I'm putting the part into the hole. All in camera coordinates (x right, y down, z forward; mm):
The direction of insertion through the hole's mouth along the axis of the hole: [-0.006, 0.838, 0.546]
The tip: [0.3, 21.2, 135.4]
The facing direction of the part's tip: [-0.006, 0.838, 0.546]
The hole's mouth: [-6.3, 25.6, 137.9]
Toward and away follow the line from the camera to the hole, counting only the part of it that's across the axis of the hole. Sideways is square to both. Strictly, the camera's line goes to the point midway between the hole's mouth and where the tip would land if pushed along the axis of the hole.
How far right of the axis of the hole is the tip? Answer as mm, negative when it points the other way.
6.6
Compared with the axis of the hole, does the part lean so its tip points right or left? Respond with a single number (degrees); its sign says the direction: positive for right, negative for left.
0
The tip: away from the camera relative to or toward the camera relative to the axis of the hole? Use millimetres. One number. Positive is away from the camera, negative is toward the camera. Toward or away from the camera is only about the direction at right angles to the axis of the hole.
0.2
